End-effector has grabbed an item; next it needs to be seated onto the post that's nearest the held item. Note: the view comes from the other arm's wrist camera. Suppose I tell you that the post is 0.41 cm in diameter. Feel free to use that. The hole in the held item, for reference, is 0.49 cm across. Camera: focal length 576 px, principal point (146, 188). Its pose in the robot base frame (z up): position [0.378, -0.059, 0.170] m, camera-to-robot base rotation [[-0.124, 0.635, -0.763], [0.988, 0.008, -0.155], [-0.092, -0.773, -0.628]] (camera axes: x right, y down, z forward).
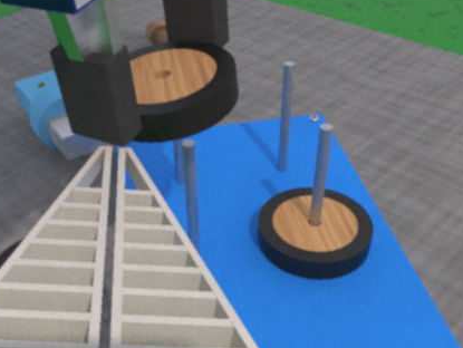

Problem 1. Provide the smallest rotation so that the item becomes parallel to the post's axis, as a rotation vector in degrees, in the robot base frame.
[-6, -1, 0]

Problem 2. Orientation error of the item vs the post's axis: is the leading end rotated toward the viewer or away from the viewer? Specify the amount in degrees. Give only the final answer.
0 degrees

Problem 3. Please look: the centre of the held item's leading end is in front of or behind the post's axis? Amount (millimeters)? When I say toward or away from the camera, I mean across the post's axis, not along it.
8.7 mm in front

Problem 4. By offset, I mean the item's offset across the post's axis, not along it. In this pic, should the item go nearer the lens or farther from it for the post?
Farther

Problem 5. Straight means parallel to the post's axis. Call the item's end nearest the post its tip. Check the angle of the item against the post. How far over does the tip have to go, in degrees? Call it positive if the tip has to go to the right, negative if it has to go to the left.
-6°

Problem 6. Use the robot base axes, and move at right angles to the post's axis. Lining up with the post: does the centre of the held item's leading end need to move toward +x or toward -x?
-x

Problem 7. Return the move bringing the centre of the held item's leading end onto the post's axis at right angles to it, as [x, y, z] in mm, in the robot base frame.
[-9.3, 4.5, 0.0]

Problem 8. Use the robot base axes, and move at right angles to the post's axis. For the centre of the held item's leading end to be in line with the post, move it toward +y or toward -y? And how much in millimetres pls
4.5 mm +y

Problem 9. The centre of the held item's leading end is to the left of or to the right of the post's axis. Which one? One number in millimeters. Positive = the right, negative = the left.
-5.5

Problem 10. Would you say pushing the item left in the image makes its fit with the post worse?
Yes

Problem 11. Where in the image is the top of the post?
(188, 143)

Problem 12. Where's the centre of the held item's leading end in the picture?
(168, 103)

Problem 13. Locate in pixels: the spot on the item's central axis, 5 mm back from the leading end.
(165, 88)

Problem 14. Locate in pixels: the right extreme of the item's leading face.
(238, 91)

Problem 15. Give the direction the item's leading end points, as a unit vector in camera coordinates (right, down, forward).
[0.19, 0.76, 0.62]

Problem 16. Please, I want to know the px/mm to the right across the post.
3.0

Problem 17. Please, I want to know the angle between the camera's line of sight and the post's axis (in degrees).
55

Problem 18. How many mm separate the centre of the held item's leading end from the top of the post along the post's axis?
21.1 mm

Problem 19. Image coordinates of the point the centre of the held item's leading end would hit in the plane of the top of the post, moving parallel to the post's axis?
(172, 159)
